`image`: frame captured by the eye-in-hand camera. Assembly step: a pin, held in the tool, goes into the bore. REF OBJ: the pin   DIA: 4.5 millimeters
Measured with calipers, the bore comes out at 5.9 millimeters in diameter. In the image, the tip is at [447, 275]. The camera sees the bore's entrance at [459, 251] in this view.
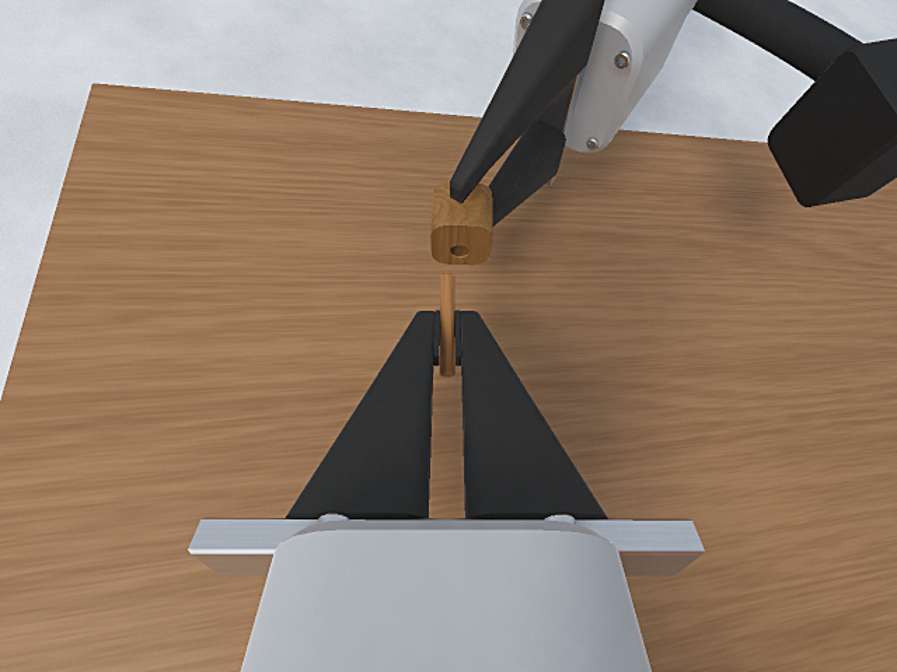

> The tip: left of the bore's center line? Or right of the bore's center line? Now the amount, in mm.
left, 3 mm
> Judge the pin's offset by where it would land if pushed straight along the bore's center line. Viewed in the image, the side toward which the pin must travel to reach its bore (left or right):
Right
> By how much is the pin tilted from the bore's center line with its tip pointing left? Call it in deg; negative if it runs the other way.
2
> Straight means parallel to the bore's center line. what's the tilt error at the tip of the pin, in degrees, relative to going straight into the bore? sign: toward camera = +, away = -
+4°
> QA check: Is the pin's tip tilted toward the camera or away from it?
The tip is tilted 4° toward the camera.
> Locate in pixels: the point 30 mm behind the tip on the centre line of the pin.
[447, 369]
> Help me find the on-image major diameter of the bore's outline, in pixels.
18 px
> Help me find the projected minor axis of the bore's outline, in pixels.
11 px
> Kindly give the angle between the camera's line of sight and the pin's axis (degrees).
62°
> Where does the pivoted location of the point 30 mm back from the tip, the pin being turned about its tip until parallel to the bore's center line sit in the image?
[444, 367]
